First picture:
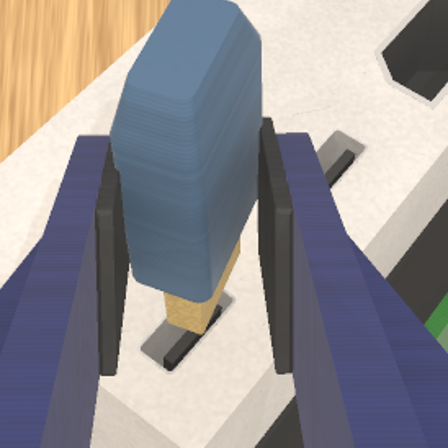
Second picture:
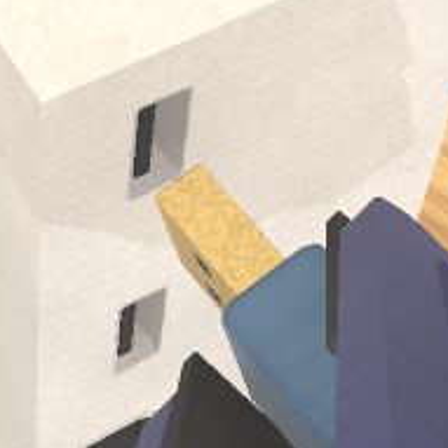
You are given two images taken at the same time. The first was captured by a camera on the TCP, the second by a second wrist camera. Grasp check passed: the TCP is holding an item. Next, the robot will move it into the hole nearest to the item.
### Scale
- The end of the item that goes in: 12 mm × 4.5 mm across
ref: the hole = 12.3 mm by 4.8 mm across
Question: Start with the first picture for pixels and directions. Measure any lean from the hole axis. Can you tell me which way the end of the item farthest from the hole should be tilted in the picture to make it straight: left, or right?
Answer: Right
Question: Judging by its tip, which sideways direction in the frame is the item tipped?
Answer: Right
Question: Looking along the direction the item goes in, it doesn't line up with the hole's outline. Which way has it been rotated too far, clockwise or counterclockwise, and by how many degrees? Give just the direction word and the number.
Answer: counterclockwise 15
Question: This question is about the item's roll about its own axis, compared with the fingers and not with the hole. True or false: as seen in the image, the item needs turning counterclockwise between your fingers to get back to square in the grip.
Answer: True
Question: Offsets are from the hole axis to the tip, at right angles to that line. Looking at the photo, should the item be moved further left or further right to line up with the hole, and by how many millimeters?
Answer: Further left, 2 mm
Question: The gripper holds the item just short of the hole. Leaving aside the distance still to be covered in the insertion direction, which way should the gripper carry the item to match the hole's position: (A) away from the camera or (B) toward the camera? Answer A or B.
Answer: B
